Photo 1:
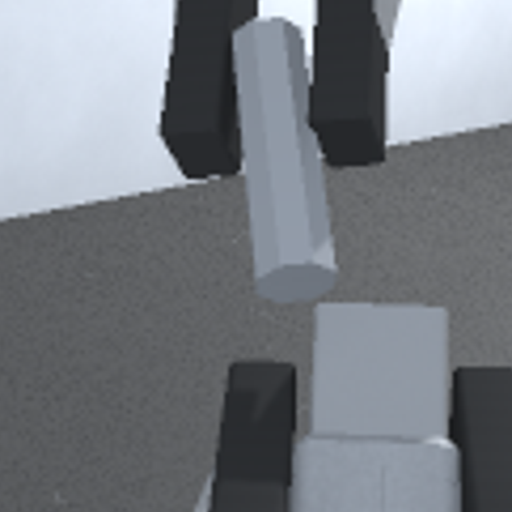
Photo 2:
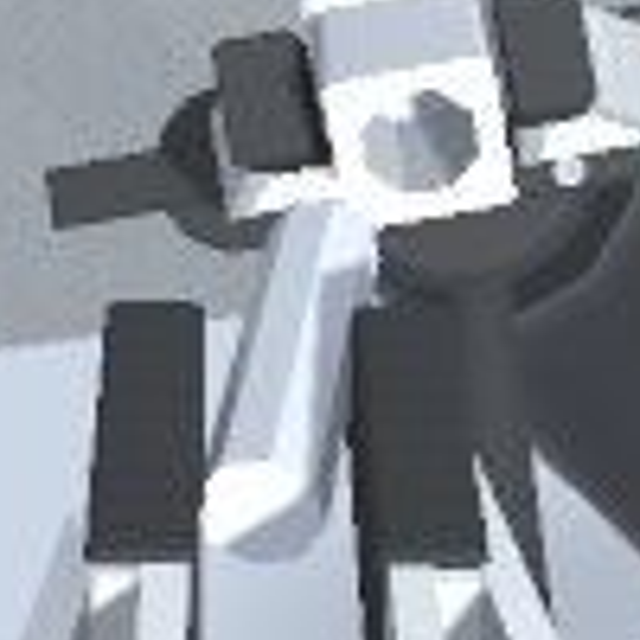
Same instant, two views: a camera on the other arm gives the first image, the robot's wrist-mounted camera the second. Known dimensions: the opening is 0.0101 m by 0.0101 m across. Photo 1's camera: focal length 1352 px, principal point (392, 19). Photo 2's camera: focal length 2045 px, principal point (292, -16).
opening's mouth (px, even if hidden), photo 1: (379, 332)
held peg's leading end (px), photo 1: (296, 283)
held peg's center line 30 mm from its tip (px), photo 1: (271, 72)
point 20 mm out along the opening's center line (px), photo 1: (383, 185)
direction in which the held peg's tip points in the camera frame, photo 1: [0.15, 0.78, -0.60]
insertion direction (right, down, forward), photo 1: [-0.02, 0.79, -0.62]
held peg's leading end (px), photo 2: (324, 244)
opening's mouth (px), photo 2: (419, 144)
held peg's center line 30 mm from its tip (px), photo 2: (271, 466)
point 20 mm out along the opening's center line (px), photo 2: (440, 269)
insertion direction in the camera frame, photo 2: [-0.02, -0.42, 0.91]
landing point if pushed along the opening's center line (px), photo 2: (323, 229)
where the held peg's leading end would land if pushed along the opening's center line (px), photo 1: (294, 303)

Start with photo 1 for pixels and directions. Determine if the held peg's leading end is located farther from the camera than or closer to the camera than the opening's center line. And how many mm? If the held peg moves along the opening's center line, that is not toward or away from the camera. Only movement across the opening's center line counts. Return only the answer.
closer, 6.5 mm

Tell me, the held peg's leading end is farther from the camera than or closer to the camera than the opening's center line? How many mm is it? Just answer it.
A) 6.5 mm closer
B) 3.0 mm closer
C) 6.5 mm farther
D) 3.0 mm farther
A

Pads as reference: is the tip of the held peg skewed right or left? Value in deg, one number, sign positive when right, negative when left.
10

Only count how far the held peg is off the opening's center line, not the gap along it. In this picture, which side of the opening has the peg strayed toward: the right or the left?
It has strayed toward the left.

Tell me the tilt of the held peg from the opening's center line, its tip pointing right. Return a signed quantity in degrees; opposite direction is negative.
10

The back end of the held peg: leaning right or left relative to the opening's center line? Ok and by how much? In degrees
left, 10°

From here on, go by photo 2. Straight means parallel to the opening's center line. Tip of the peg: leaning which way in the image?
Right
